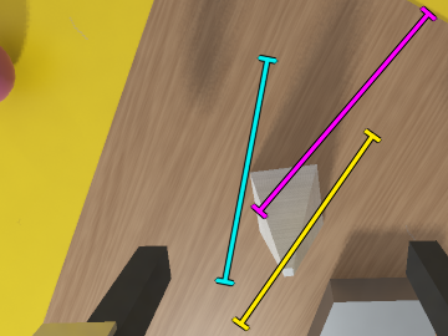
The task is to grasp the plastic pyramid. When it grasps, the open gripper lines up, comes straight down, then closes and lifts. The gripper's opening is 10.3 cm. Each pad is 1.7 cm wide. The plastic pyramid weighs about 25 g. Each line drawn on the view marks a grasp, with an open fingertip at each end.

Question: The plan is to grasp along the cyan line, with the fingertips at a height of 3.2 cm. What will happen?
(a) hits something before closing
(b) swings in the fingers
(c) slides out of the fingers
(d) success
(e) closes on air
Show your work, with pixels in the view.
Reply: Open fingertips: (224, 281) and (267, 59)
Way in: clear.
Between the pads: nothing. They close 0.3 cm to the side of it.
Answer: e
